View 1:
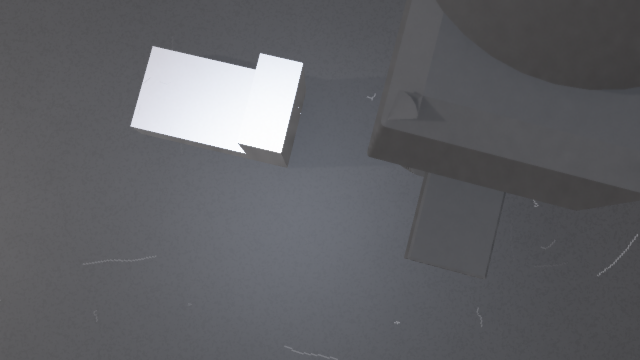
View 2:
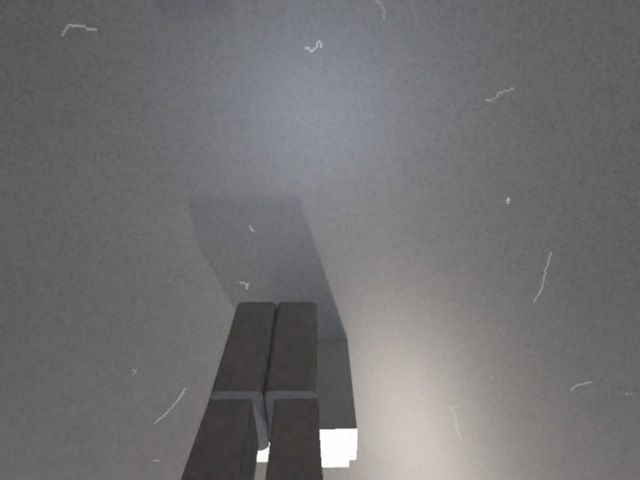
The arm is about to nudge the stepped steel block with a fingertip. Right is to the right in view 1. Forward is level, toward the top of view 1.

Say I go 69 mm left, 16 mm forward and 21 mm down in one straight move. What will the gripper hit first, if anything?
The stepped steel block
